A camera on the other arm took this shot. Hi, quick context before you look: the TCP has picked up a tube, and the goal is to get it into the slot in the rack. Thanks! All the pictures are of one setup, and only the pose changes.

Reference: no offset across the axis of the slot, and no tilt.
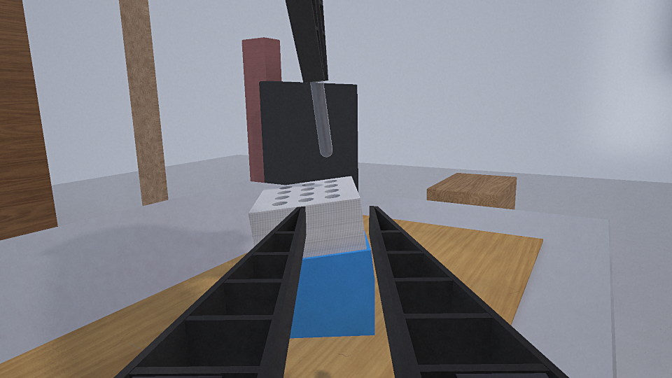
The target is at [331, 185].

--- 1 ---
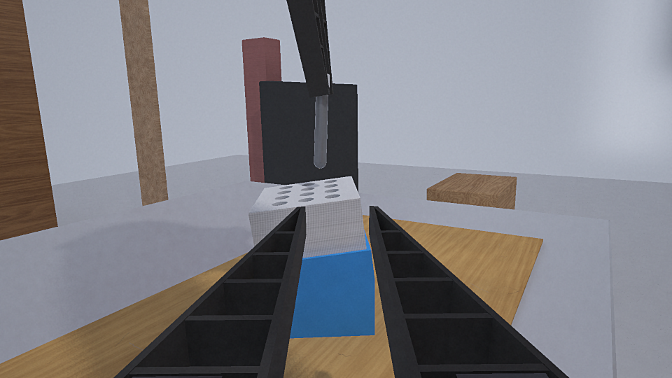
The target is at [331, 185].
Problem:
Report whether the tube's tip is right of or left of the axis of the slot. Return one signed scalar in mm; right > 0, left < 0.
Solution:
-5.7
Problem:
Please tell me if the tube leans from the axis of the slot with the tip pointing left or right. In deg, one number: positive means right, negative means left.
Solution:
-9.4

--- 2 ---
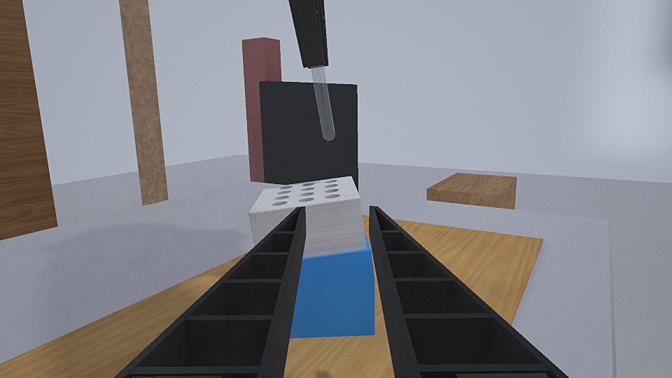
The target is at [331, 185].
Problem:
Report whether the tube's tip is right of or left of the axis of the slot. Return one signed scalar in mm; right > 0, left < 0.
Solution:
3.3
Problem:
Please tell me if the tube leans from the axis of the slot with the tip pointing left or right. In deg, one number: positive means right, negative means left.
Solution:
2.0
